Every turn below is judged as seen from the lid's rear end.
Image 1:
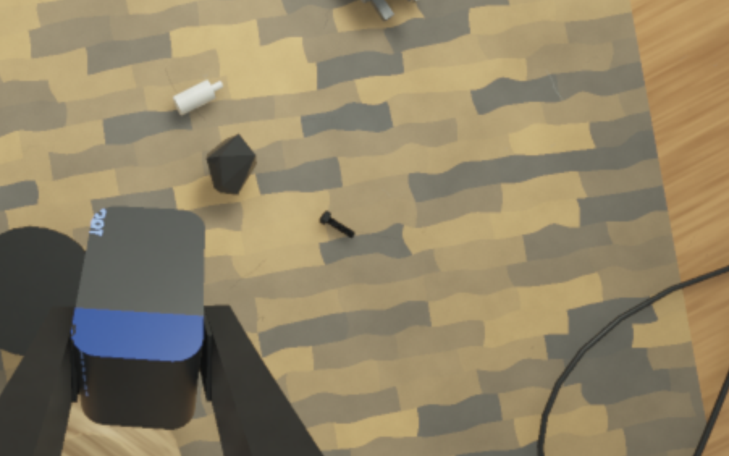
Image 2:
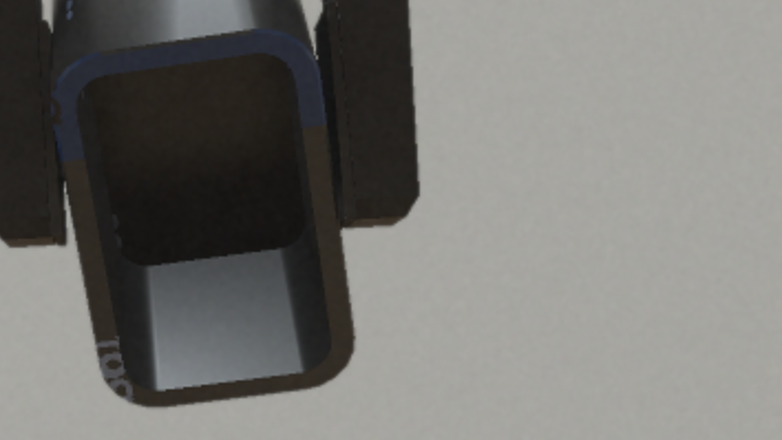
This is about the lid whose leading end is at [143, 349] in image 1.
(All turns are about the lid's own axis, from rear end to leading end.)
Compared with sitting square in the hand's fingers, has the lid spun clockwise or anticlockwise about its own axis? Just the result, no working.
clockwise
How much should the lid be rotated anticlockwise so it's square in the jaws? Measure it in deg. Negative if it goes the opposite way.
5
